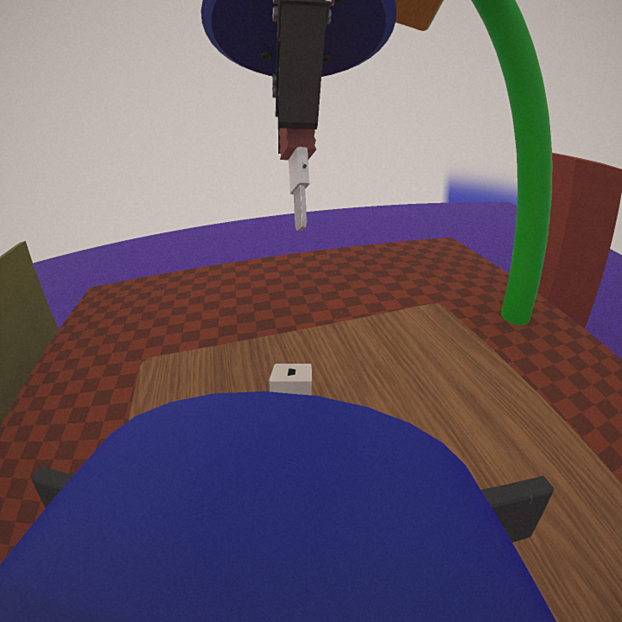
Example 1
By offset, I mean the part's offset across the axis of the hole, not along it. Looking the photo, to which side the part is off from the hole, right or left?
Right
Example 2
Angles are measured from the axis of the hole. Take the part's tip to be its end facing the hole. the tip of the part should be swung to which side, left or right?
left
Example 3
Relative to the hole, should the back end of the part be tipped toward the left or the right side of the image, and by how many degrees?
Toward the right side, 2.9 degrees
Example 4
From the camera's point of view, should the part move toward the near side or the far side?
Toward the far side.
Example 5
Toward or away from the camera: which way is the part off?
Toward the camera
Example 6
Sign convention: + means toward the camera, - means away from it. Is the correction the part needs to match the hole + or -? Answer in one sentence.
The correction is -.
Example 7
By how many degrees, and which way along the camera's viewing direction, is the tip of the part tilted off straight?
7.6° toward the camera
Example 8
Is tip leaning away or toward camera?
toward
